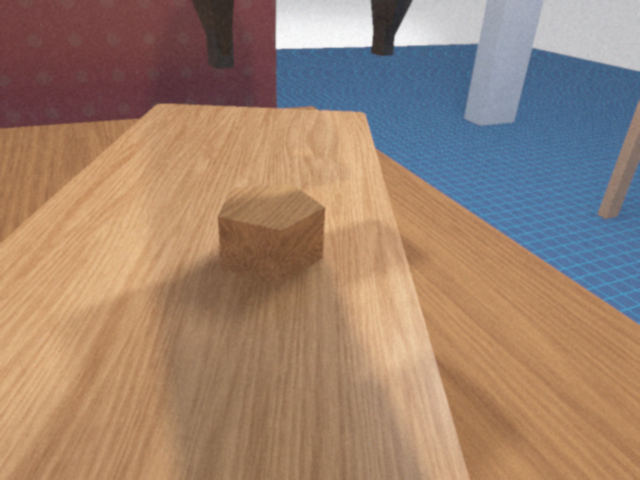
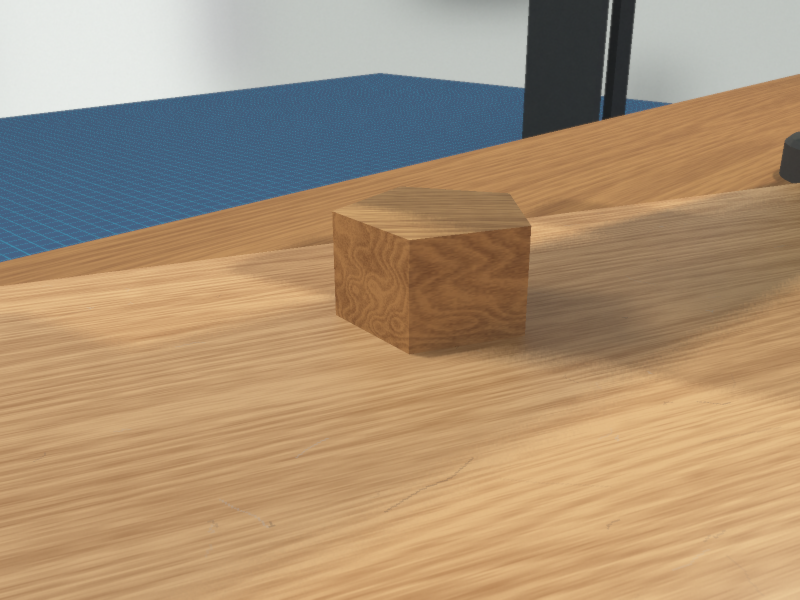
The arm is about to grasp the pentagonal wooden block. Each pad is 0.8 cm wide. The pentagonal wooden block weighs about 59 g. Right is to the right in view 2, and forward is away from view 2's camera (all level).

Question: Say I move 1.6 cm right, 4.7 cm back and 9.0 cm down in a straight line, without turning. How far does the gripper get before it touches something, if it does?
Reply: All the way
